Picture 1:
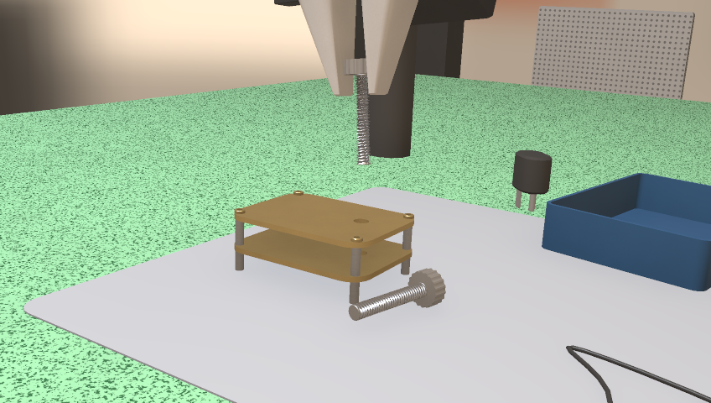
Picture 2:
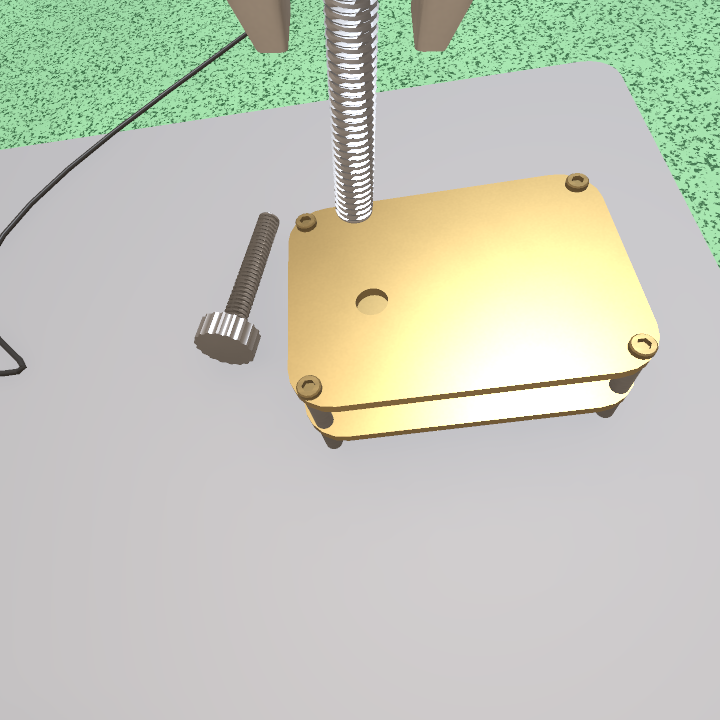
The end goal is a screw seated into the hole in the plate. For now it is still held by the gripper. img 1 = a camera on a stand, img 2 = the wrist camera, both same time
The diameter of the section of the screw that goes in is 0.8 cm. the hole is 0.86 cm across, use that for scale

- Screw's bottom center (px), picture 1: [363, 164]
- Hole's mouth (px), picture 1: [361, 221]
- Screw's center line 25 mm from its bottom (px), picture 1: [362, 117]
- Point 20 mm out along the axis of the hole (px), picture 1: [362, 185]
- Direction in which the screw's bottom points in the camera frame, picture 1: [0.02, 0.99, 0.12]
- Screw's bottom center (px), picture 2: [354, 210]
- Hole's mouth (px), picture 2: [371, 301]
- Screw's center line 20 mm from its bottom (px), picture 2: [353, 131]
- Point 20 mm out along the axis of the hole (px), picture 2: [361, 249]
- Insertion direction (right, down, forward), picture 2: [0.13, 0.50, 0.85]
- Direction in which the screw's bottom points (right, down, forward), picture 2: [-0.01, 0.44, 0.90]
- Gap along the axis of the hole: 31.9 mm
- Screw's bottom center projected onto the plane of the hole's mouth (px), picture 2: [371, 300]
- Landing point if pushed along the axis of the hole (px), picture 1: [360, 221]
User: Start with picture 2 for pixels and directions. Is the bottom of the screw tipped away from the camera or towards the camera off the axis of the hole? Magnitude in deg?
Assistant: 5.3 degrees away
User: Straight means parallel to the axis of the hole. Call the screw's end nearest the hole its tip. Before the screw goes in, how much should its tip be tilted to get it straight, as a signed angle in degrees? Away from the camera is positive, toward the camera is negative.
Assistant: -5.3°
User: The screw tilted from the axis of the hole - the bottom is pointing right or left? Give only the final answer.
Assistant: Left
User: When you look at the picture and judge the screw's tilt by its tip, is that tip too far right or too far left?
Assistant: The tip is too far left.
